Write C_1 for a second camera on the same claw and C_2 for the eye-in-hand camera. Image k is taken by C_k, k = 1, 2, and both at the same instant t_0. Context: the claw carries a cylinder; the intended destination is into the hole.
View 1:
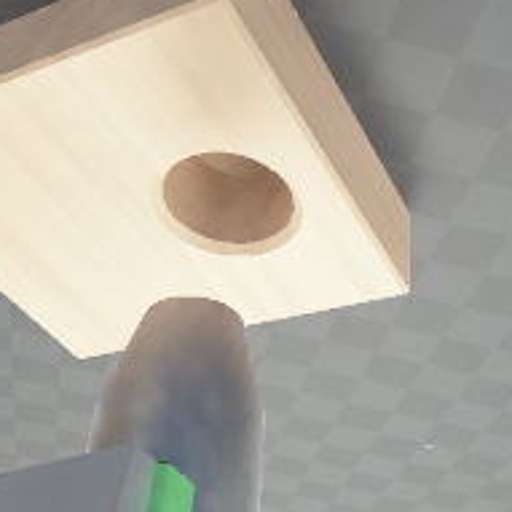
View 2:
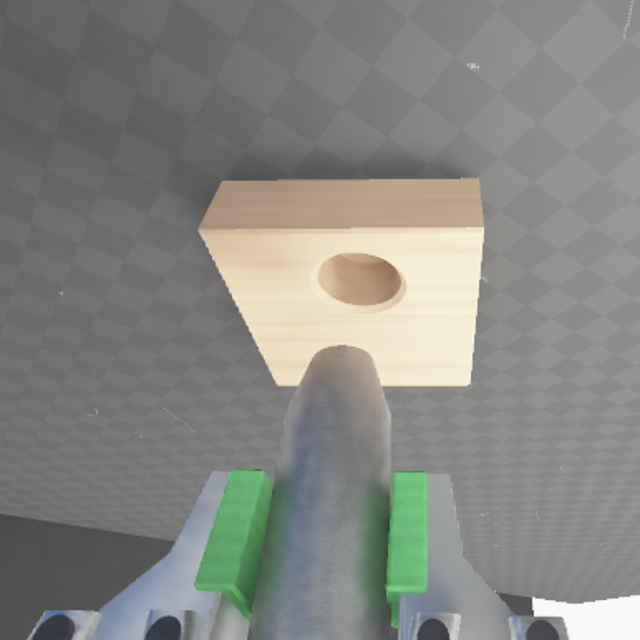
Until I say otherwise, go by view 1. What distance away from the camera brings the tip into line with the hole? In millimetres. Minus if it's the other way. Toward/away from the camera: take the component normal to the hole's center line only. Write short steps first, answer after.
View 1: tip at (194, 323), hole at (226, 207)
View 2: tip at (342, 363), hole at (358, 285)
Let g be the gap along the axis, d the offset away from view 1's camera, and s the offset to the right in view 1
s ≈ -0.5 mm
In view 1 it looks 17.4 mm out along the axis: 0.76 g + 0.65 d = 17.4
In view 2 it looks -1.1 mm across the axis (right is positive): 0.89 d + 0.46 s = -1.1
Solving: g = 23.7 mm, d = -1.0 mm
Answer: +1.0
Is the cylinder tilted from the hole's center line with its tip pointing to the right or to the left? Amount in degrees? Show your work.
Tip at (194, 323)
10 mm back along its center line: (184, 388)
If it were straight, that would be at (178, 386)
The difference has a component of 6.7 px to the right
At about 7.41 px/mm, that's 6.7 / 7.41 = 0.9 mm
Its rear end leans asin(0.9 / 10) = 5° that way, so its tip points to the left
Answer: left, 5°
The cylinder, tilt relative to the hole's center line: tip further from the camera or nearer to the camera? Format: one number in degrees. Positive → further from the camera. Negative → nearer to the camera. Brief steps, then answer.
Tip at (194, 323)
10 mm back along its center line: (184, 388)
If it were straight, that would be at (178, 386)
The difference has a component of 0.8 px further from the camera
At about 3.67 px/mm, that's 0.8 / 3.67 = 0.2 mm
Its rear end leans asin(0.2 / 10) = 1° that way, so its tip points nearer to the camera
Answer: -1
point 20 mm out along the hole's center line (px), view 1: (202, 306)
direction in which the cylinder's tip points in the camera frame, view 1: [0.02, -0.70, 0.71]
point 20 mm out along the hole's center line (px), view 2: (349, 349)
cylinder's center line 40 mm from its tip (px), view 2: (326, 562)
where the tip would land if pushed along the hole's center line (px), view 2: (354, 285)
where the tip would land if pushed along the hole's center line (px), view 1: (223, 203)
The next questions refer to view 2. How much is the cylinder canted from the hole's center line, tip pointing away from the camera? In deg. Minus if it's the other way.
+4
